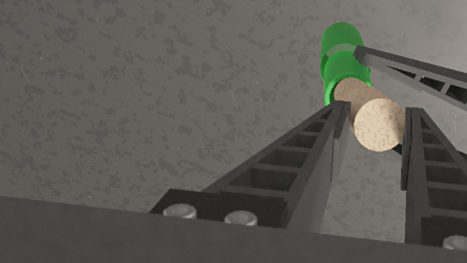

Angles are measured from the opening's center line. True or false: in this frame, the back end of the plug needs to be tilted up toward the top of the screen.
False

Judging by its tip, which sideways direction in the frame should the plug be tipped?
Right

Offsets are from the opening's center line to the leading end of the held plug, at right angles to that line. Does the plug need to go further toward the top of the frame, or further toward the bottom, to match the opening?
Further toward the bottom

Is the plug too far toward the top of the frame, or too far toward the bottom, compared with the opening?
Too far toward the top
